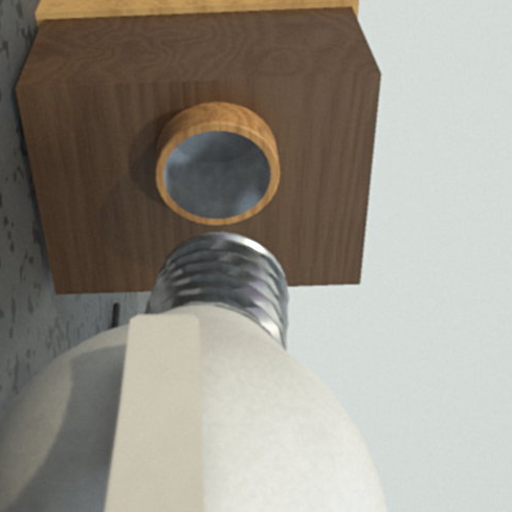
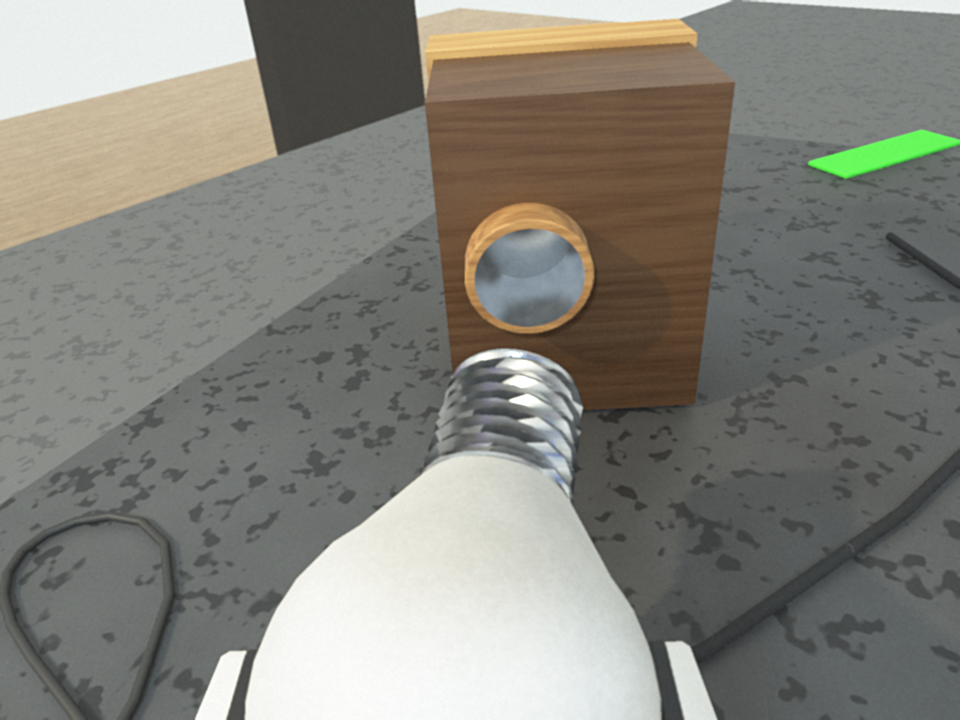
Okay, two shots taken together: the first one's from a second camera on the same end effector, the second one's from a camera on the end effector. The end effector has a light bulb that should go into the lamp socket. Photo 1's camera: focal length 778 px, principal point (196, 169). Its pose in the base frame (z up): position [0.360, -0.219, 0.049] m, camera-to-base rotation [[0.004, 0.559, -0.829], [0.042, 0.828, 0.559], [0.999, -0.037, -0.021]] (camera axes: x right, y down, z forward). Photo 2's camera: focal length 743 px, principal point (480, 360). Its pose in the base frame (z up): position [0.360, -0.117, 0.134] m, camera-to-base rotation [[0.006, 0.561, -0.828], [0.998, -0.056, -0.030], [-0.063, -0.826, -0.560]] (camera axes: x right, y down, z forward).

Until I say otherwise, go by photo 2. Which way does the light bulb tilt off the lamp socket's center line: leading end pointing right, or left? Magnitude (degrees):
11° right
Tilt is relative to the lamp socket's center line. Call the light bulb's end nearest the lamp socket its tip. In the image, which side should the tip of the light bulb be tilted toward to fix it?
Left
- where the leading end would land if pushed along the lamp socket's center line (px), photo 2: (506, 281)
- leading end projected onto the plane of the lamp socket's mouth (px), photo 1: (216, 157)
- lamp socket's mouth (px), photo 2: (529, 279)
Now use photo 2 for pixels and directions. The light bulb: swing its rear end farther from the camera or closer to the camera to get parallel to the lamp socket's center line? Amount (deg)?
7° closer
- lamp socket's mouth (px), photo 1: (217, 176)
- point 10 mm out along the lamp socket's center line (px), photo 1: (218, 200)
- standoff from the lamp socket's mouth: 46 mm
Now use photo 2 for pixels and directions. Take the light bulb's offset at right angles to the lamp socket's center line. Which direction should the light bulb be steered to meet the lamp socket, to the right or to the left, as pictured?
It should be steered to the right.
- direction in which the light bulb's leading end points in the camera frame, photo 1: [0.13, -0.40, 0.91]
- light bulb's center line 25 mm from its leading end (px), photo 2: (493, 503)
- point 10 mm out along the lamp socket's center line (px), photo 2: (532, 300)
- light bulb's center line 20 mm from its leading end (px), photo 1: (210, 350)
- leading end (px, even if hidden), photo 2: (514, 396)
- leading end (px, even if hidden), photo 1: (222, 287)
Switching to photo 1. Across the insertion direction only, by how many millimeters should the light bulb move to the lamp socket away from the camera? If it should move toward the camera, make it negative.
+6 mm
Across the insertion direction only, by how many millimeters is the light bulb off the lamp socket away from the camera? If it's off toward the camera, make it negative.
-6 mm
